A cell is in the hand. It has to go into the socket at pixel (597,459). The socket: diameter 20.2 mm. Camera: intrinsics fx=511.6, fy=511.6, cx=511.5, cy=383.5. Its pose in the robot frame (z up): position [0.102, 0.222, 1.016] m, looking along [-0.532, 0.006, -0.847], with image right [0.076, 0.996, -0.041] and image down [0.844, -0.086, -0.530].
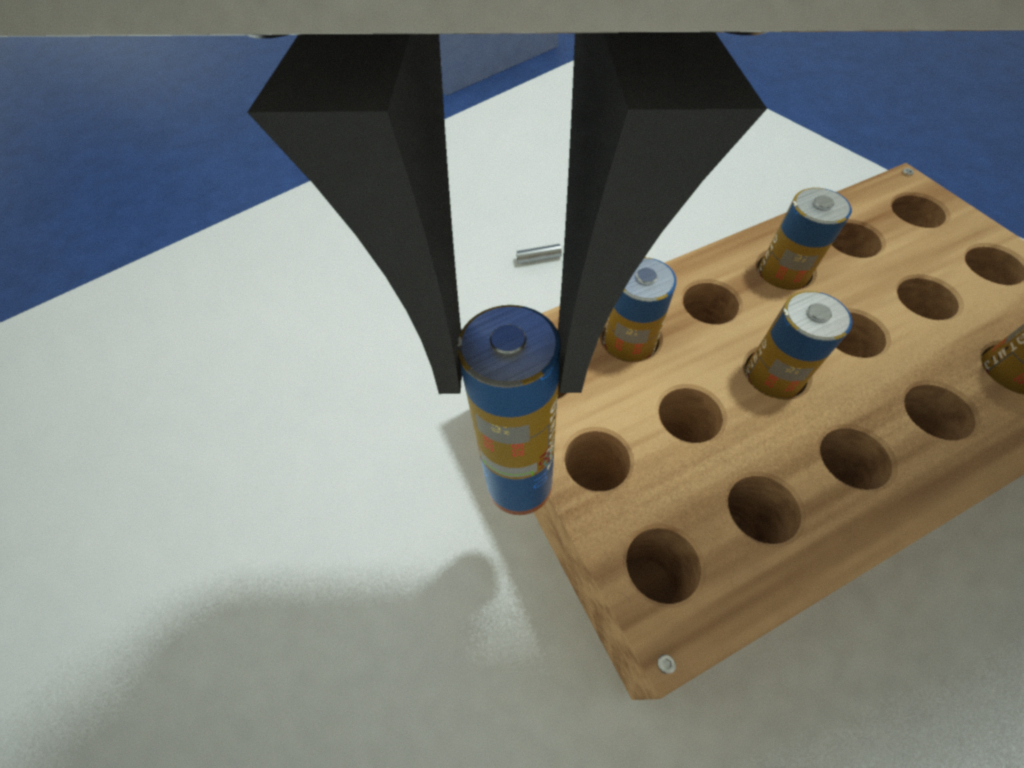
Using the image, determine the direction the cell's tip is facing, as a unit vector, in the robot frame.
[0.02, 0.00, -1.00]
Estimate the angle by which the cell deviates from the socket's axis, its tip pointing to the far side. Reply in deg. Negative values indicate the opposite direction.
-1
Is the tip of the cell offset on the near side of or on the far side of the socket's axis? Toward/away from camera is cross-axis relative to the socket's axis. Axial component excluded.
Near side
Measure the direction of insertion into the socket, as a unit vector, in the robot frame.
[0.00, 0.00, -1.00]
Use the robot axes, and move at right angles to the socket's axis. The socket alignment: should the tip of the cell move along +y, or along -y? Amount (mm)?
+y, 24.5 mm
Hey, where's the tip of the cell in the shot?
(519, 483)
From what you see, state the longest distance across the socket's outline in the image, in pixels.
67 px
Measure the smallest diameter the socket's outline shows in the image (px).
60 px
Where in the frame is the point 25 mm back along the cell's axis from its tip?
(516, 444)
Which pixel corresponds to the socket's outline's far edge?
(599, 429)
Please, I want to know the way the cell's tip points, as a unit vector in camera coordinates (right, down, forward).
[0.04, 0.54, 0.84]
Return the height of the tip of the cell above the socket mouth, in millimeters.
9.1 mm
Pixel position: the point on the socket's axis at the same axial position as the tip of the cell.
(600, 446)
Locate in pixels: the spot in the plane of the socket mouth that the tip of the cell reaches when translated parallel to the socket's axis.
(520, 495)
